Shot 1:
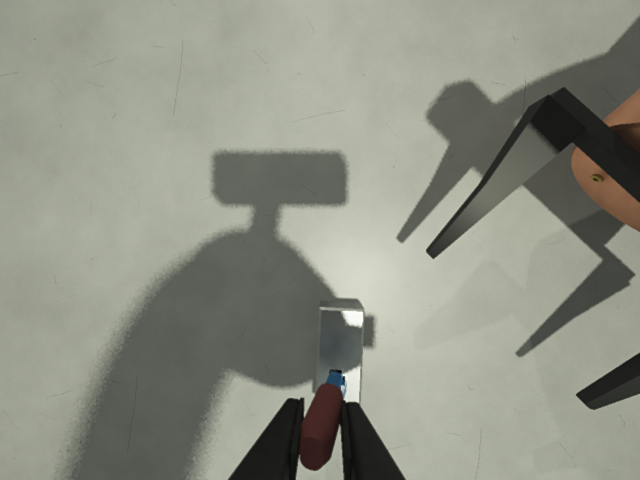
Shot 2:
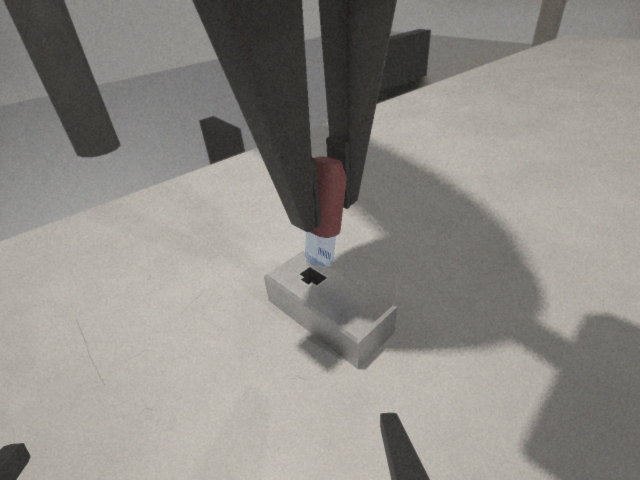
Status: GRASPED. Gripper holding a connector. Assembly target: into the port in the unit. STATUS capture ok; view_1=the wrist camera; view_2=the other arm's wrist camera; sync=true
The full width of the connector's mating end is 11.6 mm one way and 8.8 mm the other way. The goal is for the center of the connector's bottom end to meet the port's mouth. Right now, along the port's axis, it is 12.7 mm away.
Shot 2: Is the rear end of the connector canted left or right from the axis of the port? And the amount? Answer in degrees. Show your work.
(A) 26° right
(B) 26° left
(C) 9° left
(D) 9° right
Tip at (318, 260)
30 mm back along its center line: (324, 196)
If it were straight, that would be at (313, 202)
The difference has a component of 11.4 px right
At about 2.46 px/mm, that's 11.4 / 2.46 = 4.6 mm
Its rear end leans asin(4.6 / 30) = 9° that way, so its tip points left
Answer: D
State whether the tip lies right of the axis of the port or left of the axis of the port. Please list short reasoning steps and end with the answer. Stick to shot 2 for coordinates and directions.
Tip at (318, 260), port at (313, 276)
Gap along the axis ≈ 12.7 mm
Pushed straight in, it lands at (320, 280)
Its miss has a component of 7.1 px right
Scale that way ≈ 2.12 px/mm
Offset = 7.1 / 2.12 = 3.3 mm
Answer: right
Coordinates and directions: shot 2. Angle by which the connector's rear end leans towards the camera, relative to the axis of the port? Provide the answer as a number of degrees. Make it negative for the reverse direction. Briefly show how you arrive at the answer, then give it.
If it were straight, the connector would be seen about 50° from end-on
It's seen about 60° from end-on
Its rear end leans 60 - 50 = 10° away from the camera, so its tip points towards the camera
Answer: -10
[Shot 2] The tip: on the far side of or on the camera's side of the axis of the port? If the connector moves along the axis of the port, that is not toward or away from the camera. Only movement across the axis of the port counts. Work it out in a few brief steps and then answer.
Shot 2: tip at (318, 260), port at (313, 276)
Shot 1: tip at (336, 383), port at (335, 380)
Let g be the gap along the axis, d the offset away from shot 2's camera, and s the offset to the right in shot 2
s ≈ 3.3 mm
In shot 2 it looks 6.8 mm out along the axis: 0.74 g + 0.67 d - 0.01 s = 6.8
In shot 1 it looks 0.5 mm across the axis (right is positive): -0.72 d - 0.69 s = 0.5
Solving: g = 12.7 mm, d = -3.9 mm
Answer: camera's side
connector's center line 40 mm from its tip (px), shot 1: (315, 442)
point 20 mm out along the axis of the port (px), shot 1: (336, 402)
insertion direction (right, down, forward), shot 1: [0.03, 0.01, 1.00]
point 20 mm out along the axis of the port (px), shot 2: (309, 242)
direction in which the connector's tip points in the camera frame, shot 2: [-0.08, 0.89, 0.45]
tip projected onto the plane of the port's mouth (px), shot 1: (335, 371)
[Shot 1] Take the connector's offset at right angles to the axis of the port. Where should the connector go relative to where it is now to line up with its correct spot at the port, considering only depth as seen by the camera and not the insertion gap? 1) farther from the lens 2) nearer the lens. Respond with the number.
1
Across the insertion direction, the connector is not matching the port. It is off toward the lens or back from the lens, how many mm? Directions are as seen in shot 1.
Toward the lens, 5.1 mm.
